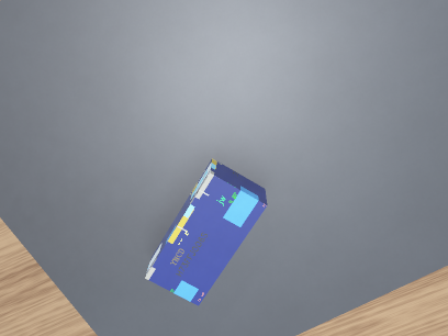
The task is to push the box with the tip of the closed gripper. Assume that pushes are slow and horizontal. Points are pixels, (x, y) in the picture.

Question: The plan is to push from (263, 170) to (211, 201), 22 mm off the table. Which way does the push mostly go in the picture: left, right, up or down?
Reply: left

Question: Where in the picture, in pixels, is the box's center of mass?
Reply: (205, 233)

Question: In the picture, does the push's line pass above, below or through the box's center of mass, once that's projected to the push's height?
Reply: Above it

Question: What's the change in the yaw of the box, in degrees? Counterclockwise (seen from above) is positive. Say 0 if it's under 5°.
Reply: 17
